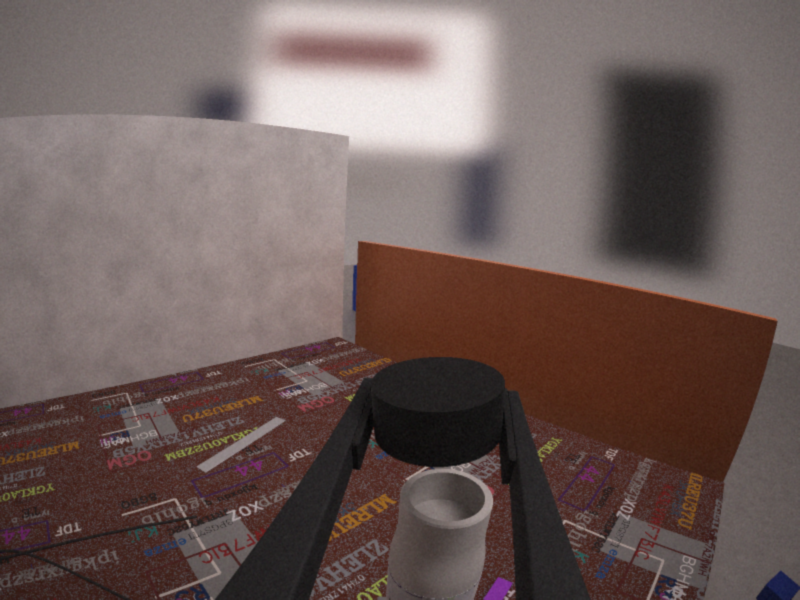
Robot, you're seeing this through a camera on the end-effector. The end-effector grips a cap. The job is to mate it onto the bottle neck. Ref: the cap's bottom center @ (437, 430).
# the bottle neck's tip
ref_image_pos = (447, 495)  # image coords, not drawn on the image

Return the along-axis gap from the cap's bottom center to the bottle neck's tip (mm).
33 mm
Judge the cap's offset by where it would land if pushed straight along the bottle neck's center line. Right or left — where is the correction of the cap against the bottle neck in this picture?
Right
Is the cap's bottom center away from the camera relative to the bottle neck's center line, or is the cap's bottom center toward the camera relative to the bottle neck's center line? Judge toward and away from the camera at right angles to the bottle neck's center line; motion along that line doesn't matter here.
toward
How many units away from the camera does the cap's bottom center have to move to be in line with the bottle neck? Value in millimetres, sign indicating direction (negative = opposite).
7
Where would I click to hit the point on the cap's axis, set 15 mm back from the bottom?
(437, 389)
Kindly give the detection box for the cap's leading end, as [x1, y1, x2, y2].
[374, 402, 501, 467]
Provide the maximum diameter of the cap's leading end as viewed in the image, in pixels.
127 px
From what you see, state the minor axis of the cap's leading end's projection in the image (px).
65 px
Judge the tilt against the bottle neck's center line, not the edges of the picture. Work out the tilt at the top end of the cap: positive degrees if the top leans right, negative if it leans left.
-5°
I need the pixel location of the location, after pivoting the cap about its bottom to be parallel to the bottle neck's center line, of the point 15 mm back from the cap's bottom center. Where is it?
(442, 389)
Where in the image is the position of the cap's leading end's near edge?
(431, 467)
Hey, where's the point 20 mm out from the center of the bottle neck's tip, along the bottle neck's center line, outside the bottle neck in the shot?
(453, 453)
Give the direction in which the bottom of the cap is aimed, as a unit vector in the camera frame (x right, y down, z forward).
[0.04, 0.98, 0.20]
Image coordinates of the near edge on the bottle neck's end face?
(443, 525)
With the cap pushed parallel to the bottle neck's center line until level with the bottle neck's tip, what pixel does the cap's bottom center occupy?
(428, 506)
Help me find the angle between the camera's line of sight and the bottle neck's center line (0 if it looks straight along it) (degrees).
49°
